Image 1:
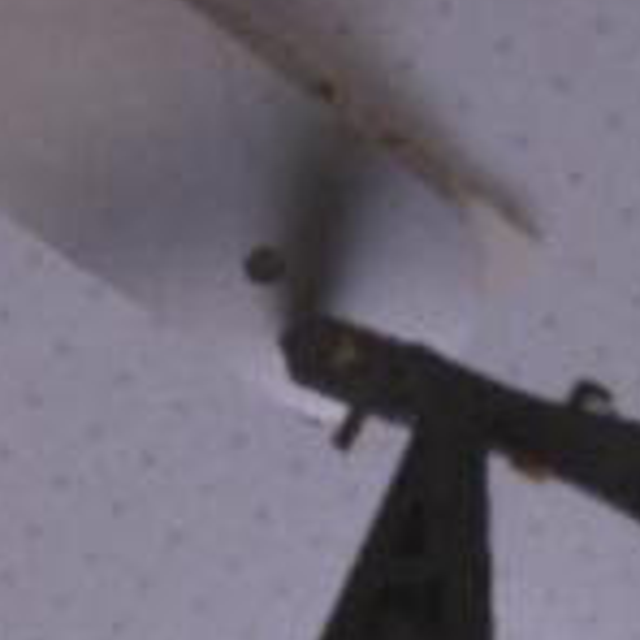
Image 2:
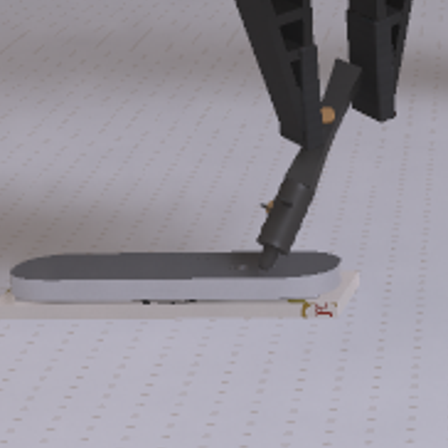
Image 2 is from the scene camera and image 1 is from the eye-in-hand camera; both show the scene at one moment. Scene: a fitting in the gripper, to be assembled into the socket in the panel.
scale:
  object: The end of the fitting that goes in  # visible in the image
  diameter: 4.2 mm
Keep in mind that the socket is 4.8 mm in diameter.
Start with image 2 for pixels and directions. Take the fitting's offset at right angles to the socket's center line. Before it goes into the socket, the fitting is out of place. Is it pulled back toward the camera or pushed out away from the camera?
Pulled back

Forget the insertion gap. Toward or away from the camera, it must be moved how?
Away from the camera

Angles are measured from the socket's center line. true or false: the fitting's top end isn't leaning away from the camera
false

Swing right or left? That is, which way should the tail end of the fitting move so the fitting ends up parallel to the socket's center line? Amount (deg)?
Left, 27°

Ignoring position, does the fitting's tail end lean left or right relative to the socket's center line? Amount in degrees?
Right, 27°
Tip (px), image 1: (286, 340)
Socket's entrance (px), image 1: (264, 266)
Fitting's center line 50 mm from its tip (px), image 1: (623, 466)
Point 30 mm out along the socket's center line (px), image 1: (278, 374)
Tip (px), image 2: (263, 268)
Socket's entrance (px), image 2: (238, 267)
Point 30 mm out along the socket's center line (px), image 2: (230, 147)
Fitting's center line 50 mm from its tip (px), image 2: (343, 84)
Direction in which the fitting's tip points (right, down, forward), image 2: [-0.40, 0.92, -0.04]
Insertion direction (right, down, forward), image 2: [0.04, 0.94, 0.34]
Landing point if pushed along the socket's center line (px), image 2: (263, 272)
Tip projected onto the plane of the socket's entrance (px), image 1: (286, 338)

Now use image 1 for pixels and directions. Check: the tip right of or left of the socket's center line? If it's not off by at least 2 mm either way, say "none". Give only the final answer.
none

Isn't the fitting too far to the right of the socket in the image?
Yes
